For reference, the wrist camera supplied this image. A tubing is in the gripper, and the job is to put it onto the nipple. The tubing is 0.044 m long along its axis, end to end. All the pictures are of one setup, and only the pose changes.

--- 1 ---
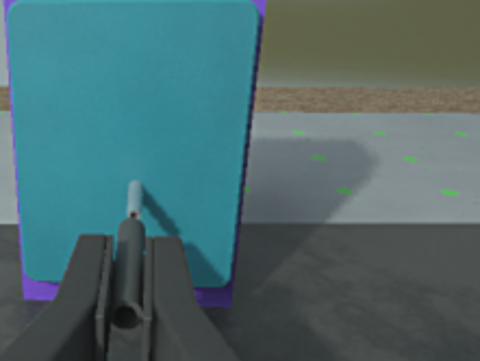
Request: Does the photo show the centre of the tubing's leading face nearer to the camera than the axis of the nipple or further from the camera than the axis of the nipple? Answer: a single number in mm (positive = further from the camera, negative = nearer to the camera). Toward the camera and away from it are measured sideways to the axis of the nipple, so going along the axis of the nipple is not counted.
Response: 1

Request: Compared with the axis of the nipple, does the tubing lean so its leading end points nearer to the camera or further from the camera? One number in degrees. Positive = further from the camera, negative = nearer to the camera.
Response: 0

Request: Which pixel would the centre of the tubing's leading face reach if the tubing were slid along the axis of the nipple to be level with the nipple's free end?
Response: (132, 219)

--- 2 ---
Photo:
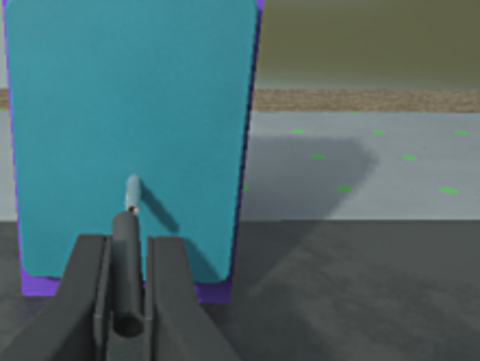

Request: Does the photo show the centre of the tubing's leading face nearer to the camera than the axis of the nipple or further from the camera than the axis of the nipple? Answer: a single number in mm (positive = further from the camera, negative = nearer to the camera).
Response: 1

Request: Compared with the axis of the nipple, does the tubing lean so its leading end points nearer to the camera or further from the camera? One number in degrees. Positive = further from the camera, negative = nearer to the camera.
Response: -6

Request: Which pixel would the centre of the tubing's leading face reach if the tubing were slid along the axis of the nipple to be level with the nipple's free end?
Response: (126, 211)

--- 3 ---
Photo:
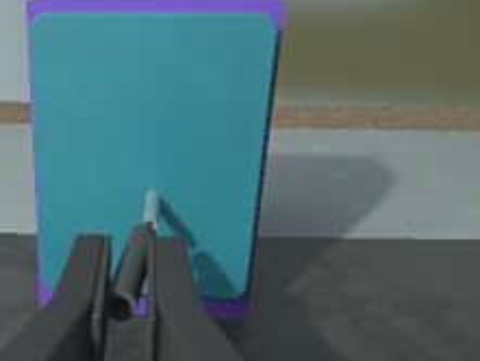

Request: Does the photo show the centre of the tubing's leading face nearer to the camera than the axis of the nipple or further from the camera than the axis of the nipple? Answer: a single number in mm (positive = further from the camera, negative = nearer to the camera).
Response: 0

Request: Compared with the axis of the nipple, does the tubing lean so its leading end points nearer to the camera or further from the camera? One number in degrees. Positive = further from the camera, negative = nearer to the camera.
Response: 3

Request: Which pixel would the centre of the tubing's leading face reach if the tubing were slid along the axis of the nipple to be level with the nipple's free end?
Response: (144, 223)

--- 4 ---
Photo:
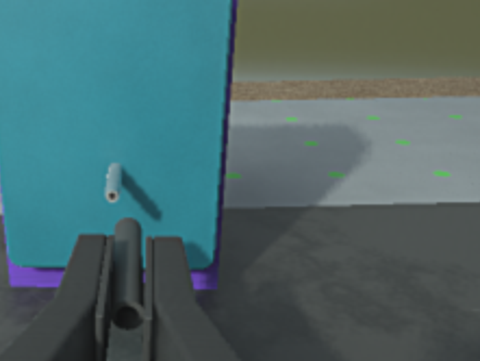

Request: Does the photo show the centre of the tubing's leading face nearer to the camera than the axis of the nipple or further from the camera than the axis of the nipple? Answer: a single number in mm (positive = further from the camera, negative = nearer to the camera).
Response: 6

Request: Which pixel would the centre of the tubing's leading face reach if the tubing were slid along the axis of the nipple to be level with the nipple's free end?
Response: (129, 215)

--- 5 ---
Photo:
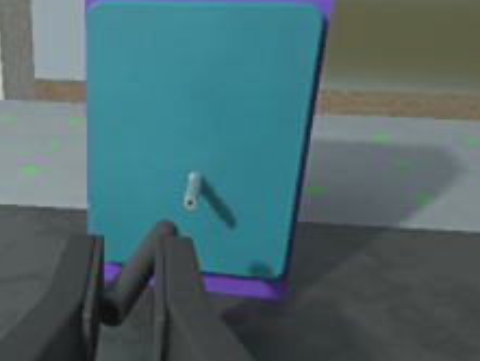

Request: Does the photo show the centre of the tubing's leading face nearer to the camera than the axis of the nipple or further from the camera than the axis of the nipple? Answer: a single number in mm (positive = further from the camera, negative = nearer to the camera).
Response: -1

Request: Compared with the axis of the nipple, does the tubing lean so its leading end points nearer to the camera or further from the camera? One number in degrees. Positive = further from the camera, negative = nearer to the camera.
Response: -2

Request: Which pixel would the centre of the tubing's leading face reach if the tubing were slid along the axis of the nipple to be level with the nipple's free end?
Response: (176, 197)

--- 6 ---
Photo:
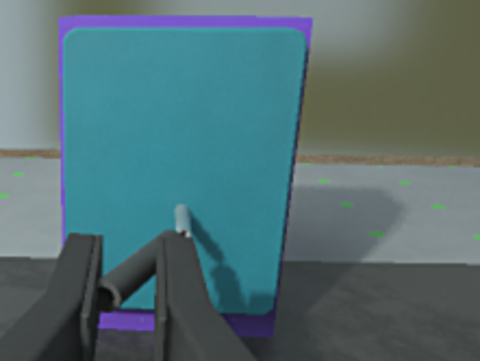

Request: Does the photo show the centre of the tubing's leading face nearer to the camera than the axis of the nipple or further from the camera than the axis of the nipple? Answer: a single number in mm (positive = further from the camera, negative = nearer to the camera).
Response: -1

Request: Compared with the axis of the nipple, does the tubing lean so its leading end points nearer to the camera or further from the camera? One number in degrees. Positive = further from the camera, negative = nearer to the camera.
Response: 5

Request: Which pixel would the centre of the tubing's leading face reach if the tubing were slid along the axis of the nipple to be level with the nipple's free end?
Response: (171, 231)

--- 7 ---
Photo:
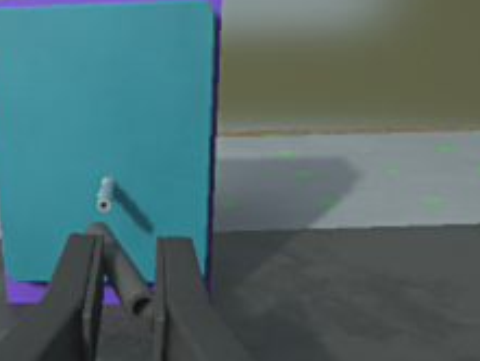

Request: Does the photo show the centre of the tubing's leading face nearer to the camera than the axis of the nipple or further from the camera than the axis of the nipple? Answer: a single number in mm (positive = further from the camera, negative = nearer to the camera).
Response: 3

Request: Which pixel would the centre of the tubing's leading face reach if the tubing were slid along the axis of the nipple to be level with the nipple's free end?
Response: (101, 215)
